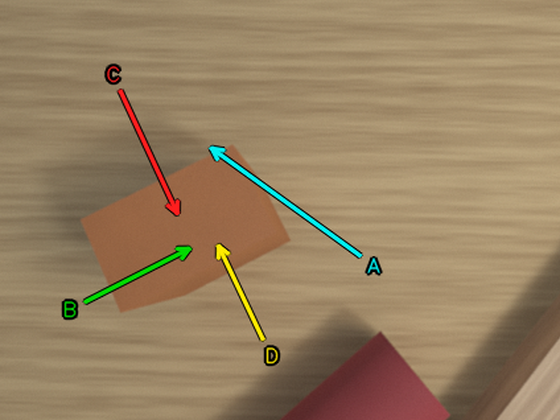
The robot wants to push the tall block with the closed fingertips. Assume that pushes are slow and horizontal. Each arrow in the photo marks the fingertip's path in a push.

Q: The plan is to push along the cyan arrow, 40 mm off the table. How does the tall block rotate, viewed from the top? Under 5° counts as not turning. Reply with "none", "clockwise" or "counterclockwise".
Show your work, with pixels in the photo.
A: The push goes from (359, 255) to (211, 148).
In the photo, it goes mostly left.
The center of mass is at (204, 232). Projected to the push's height, it's at (199, 230).
The push's line passes above the center of mass.
Pushing left, above the center of mass, turns it counterclockwise.
Answer: counterclockwise
